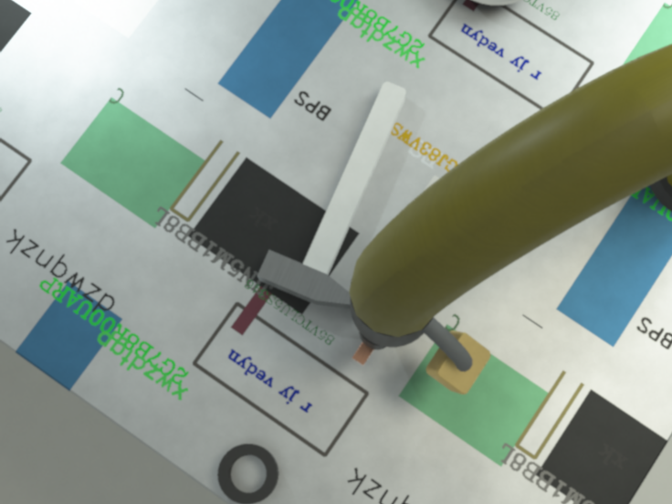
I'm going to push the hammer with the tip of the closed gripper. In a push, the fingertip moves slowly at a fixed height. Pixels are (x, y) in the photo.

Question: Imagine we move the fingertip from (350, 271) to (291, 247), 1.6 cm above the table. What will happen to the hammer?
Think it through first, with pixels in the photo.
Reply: In the photo, it goes mostly left.
The center of mass is at (310, 270).
The push's line passes above the center of mass.
Pushing left, above the center of mass, turns it counterclockwise.
Answer: It slides, and turns counterclockwise by about 25° (seen from above).
